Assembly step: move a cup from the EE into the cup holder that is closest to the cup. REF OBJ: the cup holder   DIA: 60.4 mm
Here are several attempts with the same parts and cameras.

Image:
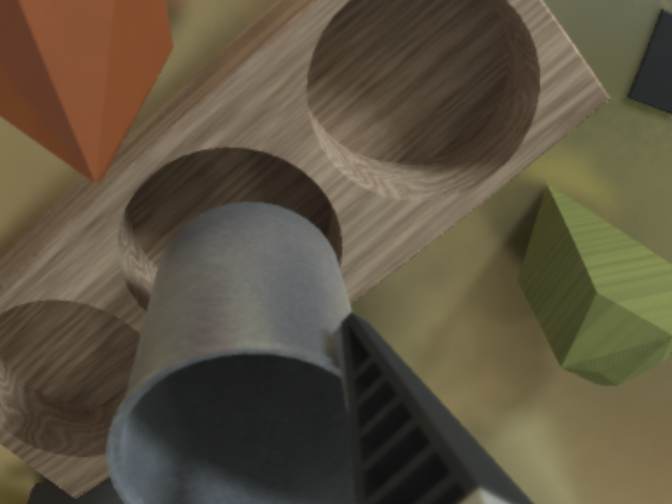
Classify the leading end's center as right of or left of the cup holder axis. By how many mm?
4.9 mm right
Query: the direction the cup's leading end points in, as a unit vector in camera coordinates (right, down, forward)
[0.03, -0.45, 0.89]

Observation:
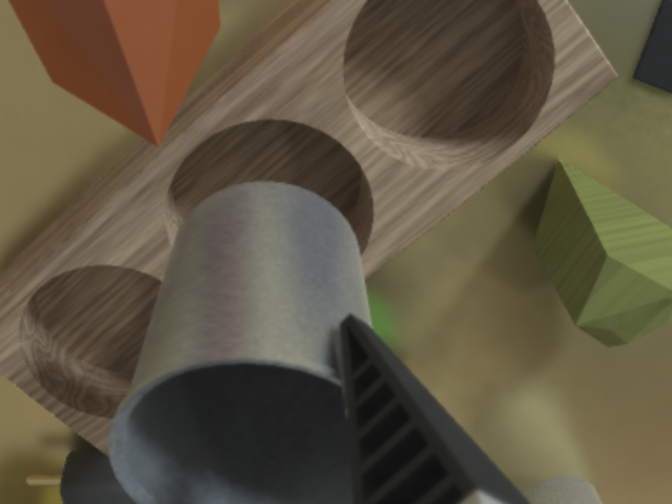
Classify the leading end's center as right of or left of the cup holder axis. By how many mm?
1.9 mm left
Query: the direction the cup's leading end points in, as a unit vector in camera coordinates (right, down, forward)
[0.10, -0.54, 0.84]
